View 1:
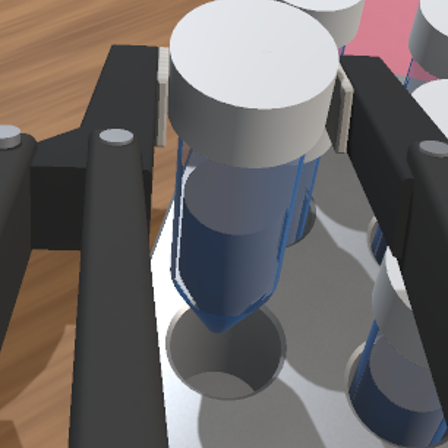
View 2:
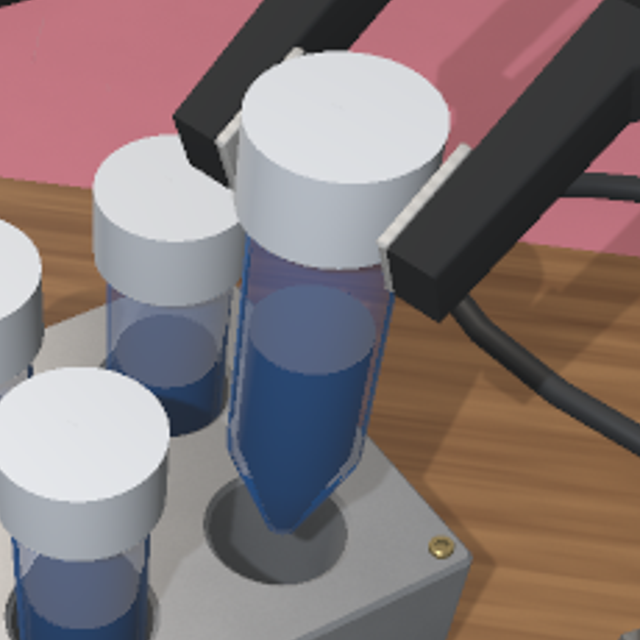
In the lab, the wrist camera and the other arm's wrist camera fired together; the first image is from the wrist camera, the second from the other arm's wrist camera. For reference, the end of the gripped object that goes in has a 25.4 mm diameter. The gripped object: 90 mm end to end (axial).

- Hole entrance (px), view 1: (226, 342)
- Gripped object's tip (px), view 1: (217, 321)
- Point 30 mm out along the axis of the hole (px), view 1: (236, 273)
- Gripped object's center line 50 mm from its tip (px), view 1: (235, 193)
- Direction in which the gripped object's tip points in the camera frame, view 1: [-0.10, 0.73, 0.68]
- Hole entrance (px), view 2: (278, 526)
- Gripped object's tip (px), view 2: (281, 522)
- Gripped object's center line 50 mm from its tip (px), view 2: (312, 328)
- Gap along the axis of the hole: 5 mm
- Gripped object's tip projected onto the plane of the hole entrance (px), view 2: (279, 540)
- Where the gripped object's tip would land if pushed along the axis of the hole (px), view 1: (216, 333)
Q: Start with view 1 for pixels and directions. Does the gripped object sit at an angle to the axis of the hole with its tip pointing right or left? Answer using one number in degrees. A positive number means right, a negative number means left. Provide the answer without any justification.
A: 0.0
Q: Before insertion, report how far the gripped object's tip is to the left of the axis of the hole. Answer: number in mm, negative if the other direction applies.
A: 3
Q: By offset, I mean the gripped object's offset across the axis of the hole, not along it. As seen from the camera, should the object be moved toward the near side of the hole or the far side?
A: near
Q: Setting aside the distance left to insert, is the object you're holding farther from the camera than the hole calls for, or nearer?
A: Farther
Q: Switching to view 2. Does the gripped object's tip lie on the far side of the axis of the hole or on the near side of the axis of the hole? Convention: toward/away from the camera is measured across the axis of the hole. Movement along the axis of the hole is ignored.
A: Near side
